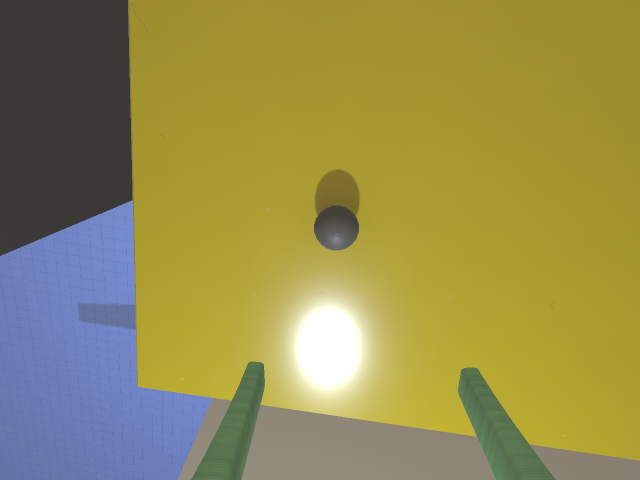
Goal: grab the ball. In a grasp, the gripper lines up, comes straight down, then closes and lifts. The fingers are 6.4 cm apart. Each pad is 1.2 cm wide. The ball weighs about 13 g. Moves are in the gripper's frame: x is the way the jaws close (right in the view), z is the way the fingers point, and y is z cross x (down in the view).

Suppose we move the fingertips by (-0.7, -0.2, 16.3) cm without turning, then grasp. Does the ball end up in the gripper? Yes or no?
Yes

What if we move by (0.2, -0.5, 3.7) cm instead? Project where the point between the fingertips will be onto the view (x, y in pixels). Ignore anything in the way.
(359, 306)

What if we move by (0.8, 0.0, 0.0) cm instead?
(385, 378)

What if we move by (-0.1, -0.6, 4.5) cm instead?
(353, 296)

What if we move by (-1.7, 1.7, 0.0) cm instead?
(309, 416)
